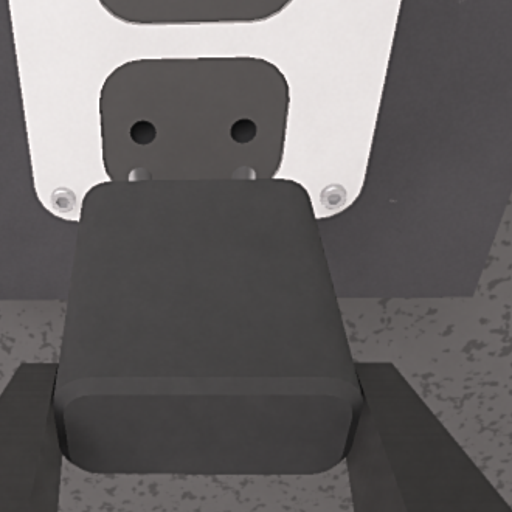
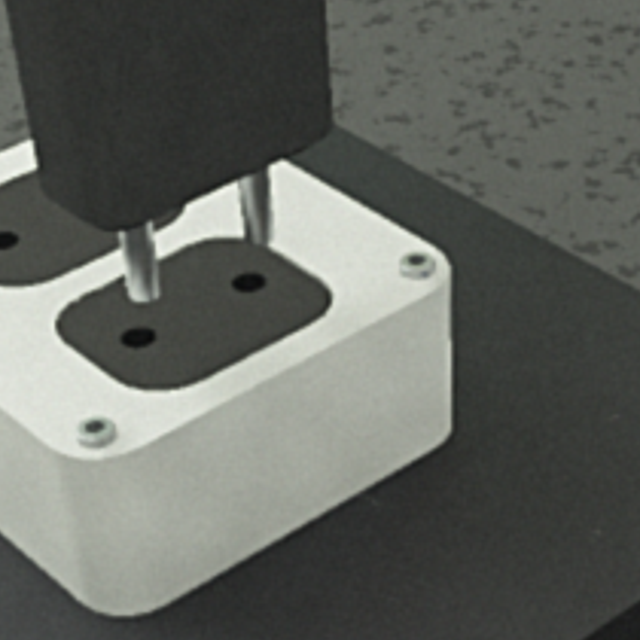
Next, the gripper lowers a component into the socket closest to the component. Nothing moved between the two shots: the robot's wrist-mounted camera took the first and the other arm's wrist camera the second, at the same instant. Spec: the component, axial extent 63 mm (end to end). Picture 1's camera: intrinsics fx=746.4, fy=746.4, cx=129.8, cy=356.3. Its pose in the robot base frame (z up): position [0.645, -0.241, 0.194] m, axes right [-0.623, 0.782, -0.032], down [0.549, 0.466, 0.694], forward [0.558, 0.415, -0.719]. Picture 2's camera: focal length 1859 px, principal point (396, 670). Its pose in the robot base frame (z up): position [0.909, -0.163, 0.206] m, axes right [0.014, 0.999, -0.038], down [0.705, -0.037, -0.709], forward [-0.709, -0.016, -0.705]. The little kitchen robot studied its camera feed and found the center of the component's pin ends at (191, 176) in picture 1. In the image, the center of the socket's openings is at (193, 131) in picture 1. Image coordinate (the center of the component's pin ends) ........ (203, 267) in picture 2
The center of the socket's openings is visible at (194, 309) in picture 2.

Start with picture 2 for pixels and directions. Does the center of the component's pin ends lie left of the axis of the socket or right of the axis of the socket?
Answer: right
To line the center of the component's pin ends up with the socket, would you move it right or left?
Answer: left
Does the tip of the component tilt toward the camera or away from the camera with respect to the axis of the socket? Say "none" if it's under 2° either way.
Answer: none
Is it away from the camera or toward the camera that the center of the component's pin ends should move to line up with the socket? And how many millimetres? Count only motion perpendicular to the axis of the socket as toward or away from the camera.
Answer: away, 3.8 mm
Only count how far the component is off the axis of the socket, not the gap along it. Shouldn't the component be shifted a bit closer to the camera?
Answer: No
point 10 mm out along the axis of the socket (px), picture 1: (194, 158)
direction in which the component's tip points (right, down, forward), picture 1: [0.03, -0.69, 0.72]
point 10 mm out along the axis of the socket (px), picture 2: (186, 246)
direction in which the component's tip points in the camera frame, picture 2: [0.04, 0.71, 0.70]
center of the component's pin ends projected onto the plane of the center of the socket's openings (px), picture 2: (211, 323)
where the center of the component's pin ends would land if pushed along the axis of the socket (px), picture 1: (190, 152)
